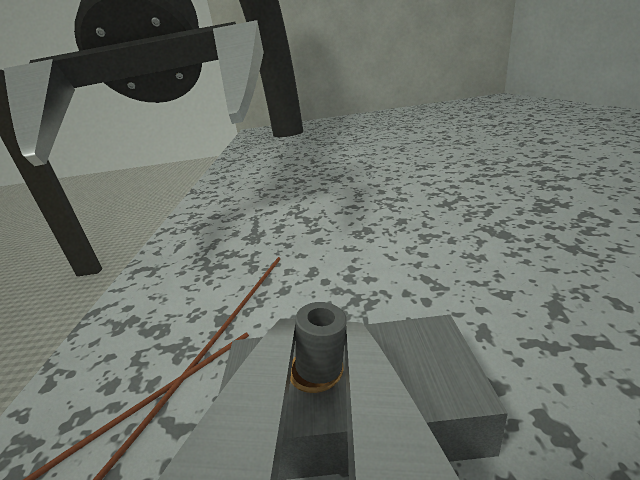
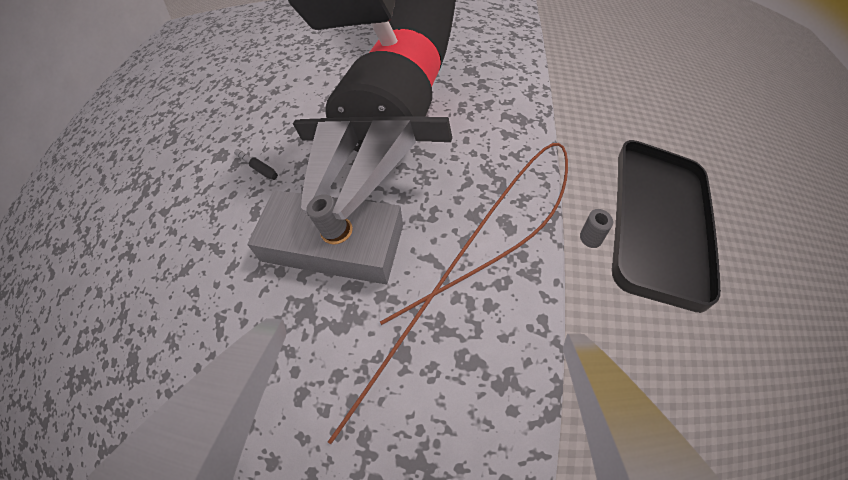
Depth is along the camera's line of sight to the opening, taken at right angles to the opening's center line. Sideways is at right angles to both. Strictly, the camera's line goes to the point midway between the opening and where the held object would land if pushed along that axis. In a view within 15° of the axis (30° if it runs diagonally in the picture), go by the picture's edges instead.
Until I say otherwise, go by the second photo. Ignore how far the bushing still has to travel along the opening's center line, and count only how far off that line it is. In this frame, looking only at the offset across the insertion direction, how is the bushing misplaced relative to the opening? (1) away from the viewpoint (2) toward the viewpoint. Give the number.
1
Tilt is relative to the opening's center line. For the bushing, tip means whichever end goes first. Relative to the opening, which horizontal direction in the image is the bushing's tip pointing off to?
Right
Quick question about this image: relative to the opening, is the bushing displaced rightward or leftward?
It's displaced leftward.
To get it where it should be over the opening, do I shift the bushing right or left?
right
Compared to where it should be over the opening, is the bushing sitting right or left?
left
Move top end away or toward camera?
toward
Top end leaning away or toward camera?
away
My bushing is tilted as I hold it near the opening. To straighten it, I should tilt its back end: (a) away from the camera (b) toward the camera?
b
